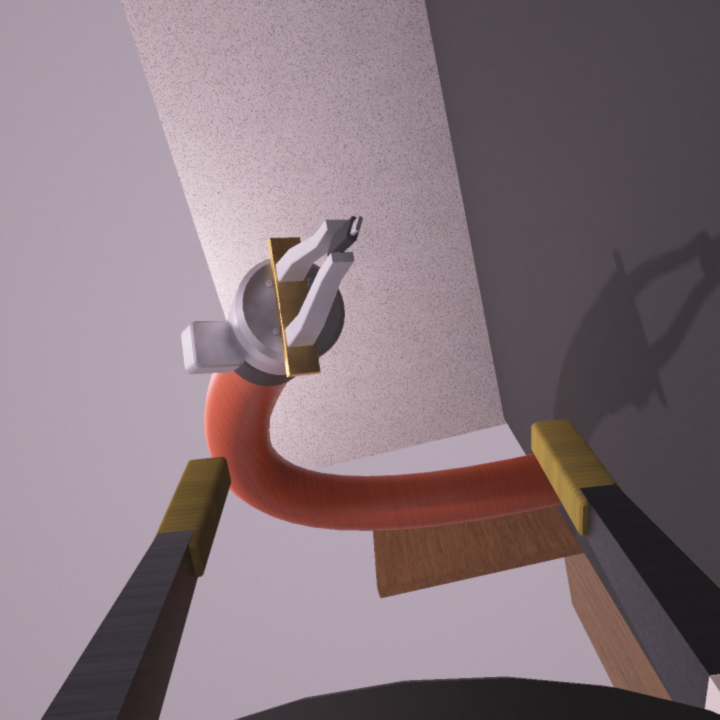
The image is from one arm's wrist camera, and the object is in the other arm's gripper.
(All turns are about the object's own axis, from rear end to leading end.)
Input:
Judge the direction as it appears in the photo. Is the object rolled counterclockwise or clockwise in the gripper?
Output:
Clockwise
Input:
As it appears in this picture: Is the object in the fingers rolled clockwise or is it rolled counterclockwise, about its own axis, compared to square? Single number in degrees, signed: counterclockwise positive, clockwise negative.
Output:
-24
